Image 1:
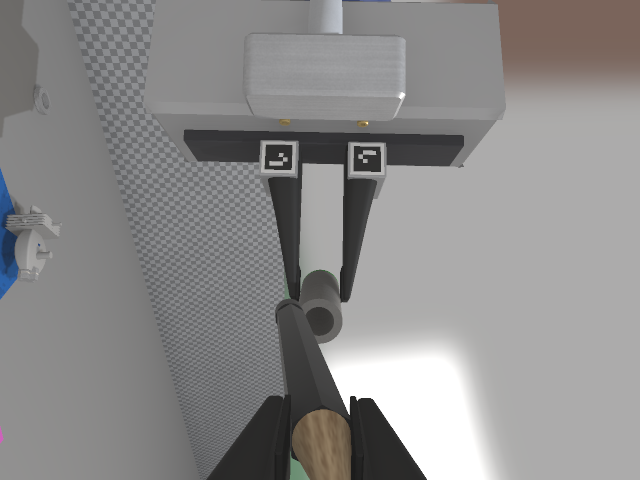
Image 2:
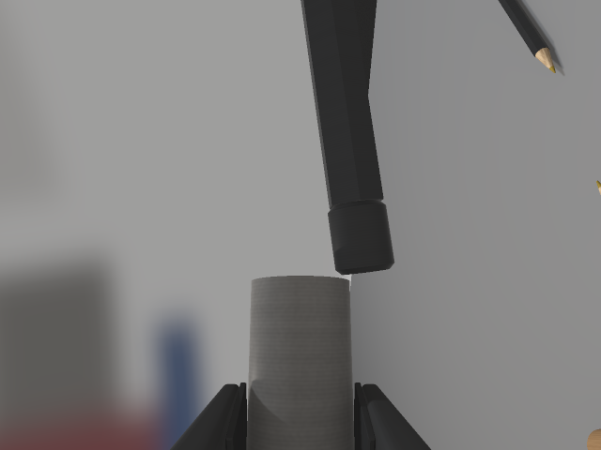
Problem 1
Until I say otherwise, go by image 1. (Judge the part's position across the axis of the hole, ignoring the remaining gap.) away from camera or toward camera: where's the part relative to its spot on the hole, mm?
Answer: toward camera, 2.6 mm
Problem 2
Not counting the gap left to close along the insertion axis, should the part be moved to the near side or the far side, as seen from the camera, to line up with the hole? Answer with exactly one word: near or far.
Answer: far
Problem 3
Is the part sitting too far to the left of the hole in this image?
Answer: Yes
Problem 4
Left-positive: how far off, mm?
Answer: 12.2 mm
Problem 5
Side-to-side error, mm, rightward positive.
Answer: -12.2 mm
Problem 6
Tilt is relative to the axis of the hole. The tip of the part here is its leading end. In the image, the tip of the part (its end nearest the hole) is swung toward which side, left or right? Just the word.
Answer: left
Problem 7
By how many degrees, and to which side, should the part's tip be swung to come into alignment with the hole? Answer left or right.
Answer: 6 degrees, right
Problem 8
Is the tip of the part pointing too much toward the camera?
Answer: No
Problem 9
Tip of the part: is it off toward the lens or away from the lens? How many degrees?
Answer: Away from the lens, 9°
